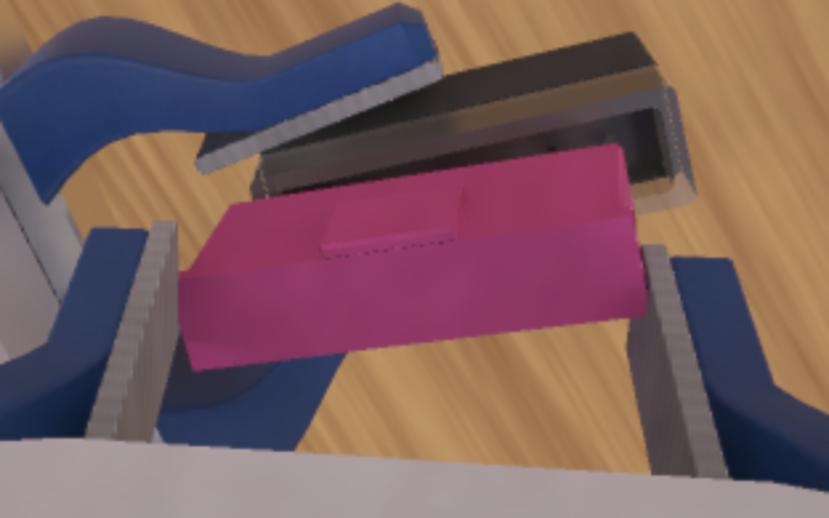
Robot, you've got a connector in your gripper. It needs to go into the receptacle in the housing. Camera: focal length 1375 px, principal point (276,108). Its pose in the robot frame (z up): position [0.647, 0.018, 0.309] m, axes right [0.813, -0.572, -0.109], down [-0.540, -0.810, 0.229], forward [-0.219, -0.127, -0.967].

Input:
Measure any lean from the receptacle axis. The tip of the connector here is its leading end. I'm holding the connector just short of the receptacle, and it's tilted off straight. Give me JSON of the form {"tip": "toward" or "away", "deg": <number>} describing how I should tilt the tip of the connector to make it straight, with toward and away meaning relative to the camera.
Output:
{"tip": "away", "deg": 2.7}
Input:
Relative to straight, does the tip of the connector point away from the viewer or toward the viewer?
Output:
toward
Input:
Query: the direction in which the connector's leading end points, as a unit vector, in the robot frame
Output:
[0.16, 0.02, -0.99]
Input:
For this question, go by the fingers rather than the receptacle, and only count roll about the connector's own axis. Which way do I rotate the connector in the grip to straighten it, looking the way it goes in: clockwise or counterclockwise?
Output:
clockwise
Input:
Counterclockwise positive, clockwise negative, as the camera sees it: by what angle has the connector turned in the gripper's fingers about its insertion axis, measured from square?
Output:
15.3°
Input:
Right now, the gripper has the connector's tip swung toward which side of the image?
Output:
Right
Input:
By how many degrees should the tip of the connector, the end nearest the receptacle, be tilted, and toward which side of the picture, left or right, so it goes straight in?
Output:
7.7° to the left
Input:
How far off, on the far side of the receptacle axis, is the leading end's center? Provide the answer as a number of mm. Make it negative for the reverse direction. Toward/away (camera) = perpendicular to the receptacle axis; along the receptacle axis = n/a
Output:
0.3
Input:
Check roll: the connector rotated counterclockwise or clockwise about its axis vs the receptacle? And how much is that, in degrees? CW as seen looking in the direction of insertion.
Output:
Clockwise, 1.1°
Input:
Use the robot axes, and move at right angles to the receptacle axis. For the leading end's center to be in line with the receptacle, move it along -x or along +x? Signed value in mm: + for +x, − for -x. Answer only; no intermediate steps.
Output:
4.1
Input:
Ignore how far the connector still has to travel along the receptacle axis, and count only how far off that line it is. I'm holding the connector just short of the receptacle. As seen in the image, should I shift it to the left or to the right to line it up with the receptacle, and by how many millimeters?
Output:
To the right, 4.5 mm
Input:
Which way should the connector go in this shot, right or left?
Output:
It should go right.
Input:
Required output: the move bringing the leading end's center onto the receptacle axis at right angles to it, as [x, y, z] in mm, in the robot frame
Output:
[4.1, -1.9, 0.0]
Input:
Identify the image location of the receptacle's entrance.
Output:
(469,192)
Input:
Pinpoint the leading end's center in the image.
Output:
(425,213)
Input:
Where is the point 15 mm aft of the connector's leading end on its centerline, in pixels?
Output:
(404,282)
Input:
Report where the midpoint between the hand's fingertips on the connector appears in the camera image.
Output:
(403,283)
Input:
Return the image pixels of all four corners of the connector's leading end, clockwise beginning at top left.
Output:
(226,203), (621,141), (637,224), (248,279)
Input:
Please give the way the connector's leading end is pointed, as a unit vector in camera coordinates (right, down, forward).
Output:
[0.22, -0.33, 0.92]
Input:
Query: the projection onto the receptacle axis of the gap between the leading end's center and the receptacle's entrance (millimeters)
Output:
4.4 mm
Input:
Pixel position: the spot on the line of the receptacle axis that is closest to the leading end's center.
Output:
(471,207)
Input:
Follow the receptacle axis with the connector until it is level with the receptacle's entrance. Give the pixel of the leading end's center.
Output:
(424,198)
